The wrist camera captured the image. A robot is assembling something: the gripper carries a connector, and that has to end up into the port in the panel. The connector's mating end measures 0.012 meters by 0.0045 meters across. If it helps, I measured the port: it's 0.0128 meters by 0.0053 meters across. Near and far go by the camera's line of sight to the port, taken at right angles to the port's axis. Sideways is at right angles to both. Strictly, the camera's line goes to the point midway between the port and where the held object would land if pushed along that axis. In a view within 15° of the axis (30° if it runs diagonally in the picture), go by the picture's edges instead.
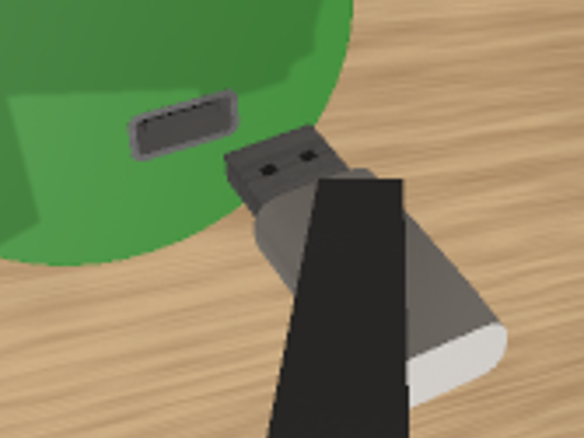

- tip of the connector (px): (268, 151)
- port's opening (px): (184, 125)
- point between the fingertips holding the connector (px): (362, 239)
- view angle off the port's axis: 40 degrees
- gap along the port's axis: 9 mm
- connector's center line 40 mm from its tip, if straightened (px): (432, 360)
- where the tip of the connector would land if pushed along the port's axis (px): (237, 111)

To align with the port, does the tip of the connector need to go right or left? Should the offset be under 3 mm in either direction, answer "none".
left

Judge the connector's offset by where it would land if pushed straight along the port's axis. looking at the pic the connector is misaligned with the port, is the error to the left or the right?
to the right

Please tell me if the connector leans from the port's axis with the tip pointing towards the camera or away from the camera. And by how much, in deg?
towards, 1 degree

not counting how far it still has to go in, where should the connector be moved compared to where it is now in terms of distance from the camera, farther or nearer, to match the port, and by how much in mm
nearer, 3 mm

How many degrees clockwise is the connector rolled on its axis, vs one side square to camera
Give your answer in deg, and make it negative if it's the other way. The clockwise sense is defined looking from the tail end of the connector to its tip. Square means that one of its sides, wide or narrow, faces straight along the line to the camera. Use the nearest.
+26
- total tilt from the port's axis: 1 degree
